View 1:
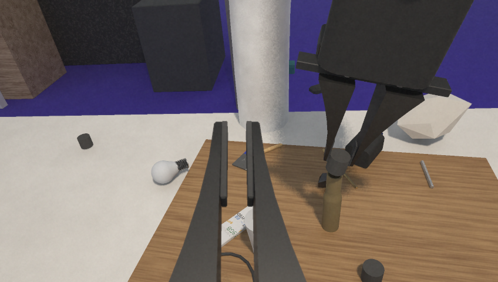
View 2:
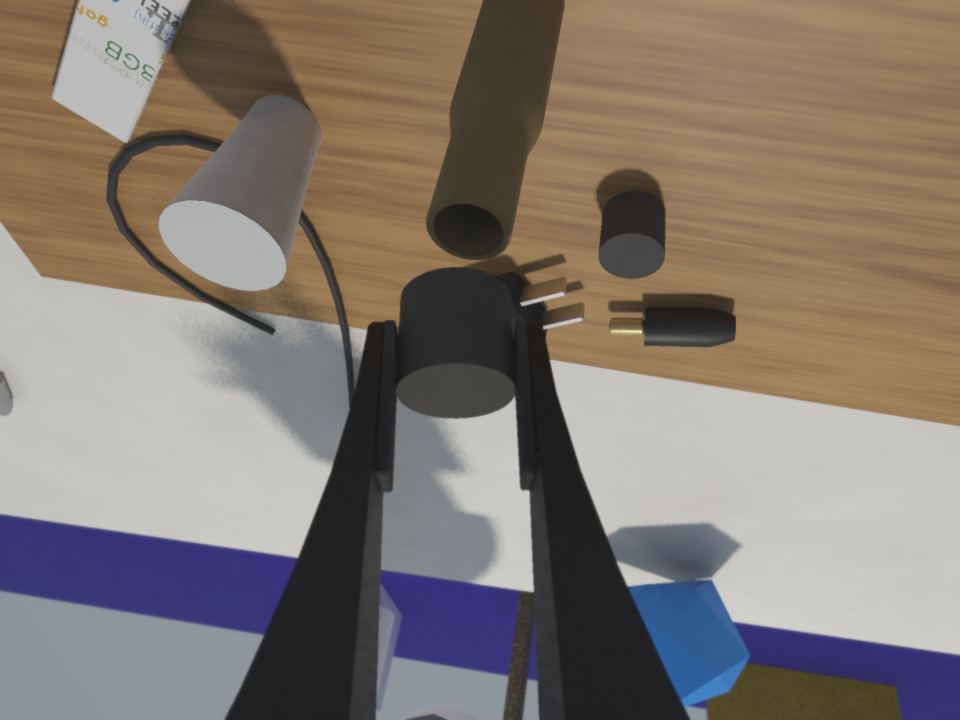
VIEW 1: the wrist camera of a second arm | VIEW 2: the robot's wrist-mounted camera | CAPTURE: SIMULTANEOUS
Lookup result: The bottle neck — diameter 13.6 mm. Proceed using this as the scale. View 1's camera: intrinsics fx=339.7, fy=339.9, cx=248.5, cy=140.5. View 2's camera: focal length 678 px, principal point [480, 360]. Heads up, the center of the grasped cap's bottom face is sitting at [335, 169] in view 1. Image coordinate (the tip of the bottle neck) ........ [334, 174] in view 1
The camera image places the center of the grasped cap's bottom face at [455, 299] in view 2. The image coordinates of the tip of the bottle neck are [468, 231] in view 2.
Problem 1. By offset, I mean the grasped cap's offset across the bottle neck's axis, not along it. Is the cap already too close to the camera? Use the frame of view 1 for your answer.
Yes
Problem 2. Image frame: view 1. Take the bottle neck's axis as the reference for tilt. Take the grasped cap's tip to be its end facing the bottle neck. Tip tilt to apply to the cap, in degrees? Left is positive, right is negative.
-11°
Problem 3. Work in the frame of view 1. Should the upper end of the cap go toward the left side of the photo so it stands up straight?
Yes
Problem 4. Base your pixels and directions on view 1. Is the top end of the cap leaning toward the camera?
Yes
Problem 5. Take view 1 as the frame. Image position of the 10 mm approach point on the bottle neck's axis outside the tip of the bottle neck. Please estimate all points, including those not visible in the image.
[335, 165]
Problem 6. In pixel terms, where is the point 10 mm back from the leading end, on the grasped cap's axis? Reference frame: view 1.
[338, 160]
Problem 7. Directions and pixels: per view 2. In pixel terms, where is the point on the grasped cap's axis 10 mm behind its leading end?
[456, 356]
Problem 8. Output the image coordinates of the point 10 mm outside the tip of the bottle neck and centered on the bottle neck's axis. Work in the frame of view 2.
[456, 279]
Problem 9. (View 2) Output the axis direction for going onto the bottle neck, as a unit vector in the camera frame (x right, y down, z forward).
[0.17, -0.82, 0.55]
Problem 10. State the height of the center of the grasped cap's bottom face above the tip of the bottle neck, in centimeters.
0.99
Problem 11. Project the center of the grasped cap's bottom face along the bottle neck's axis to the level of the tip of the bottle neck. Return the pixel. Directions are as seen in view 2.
[467, 252]
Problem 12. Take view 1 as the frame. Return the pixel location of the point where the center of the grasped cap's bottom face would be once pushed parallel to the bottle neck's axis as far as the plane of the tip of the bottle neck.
[334, 177]
